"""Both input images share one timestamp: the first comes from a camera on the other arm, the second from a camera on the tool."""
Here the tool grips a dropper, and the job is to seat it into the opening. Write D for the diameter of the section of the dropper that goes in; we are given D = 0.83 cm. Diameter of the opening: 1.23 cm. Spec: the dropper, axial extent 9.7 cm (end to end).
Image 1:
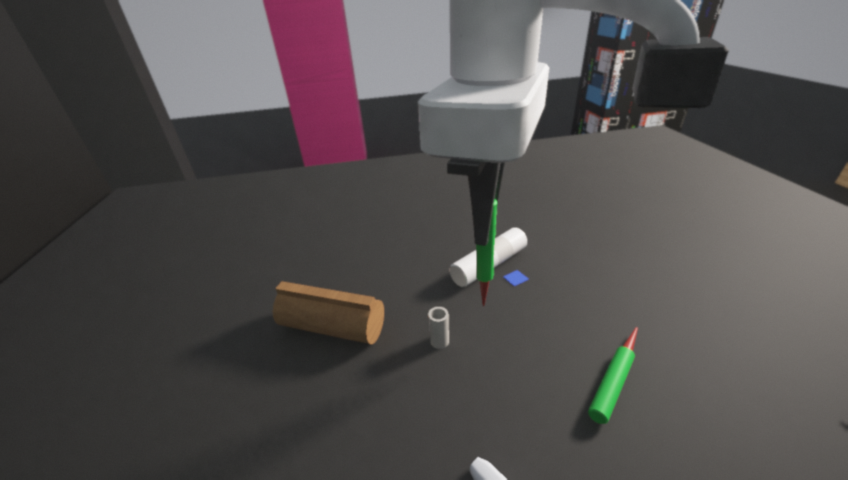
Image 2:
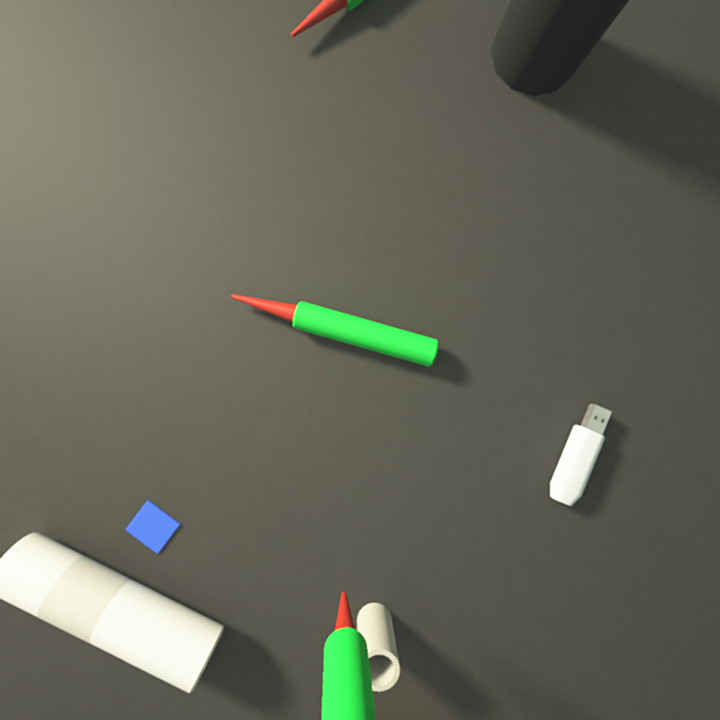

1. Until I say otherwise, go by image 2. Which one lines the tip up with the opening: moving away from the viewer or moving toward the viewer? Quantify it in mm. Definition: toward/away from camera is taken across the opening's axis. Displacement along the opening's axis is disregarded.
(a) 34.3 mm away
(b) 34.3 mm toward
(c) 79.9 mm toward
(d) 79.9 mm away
a
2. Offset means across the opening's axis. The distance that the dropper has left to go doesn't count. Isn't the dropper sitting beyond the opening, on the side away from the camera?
No
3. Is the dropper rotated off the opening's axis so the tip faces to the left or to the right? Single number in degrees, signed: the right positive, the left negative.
-2
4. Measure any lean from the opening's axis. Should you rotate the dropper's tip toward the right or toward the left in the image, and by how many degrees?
Toward the right, 2°
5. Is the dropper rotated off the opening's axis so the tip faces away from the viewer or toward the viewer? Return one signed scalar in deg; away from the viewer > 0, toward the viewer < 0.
0
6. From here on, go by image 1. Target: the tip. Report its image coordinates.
(483, 305)
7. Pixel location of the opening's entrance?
(438, 313)
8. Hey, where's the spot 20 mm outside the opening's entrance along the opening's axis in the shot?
(437, 295)
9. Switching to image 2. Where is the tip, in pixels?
(344, 593)
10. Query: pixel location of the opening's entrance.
(379, 670)
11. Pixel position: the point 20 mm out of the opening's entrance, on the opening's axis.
(382, 711)
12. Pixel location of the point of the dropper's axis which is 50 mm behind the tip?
(347, 695)
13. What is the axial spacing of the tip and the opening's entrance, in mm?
8.2 mm
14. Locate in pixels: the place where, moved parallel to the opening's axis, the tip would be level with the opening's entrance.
(344, 583)
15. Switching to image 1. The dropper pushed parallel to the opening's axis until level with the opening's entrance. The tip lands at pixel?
(483, 312)
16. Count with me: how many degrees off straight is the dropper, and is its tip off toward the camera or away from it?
2 degrees, away from the camera.
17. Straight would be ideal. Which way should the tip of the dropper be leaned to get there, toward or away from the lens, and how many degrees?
Toward the lens, 2°
